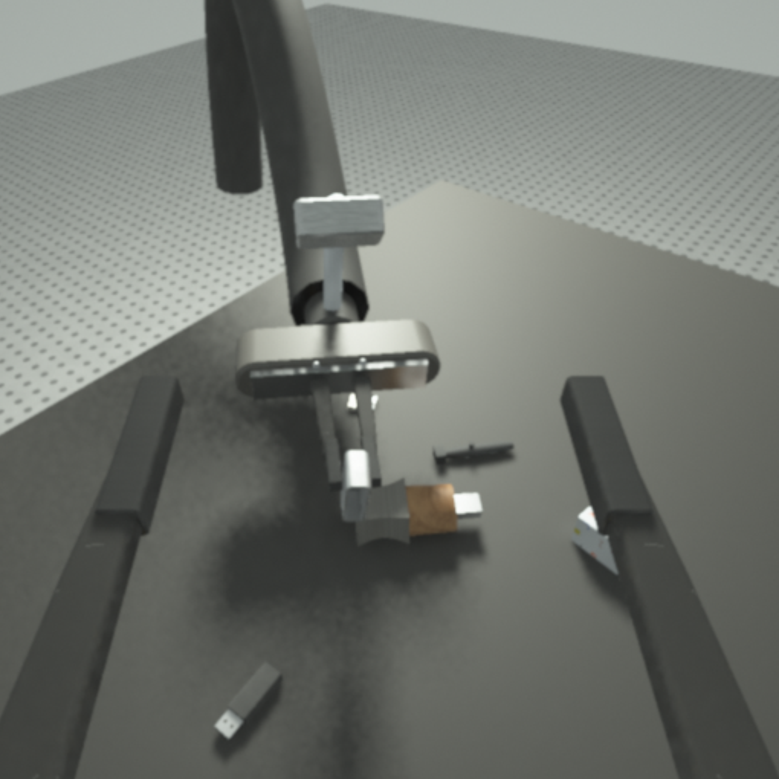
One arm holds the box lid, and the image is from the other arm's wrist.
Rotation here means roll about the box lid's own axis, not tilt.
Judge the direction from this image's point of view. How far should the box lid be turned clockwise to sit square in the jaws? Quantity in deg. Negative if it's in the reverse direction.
-5
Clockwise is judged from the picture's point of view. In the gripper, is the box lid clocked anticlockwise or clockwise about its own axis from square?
clockwise
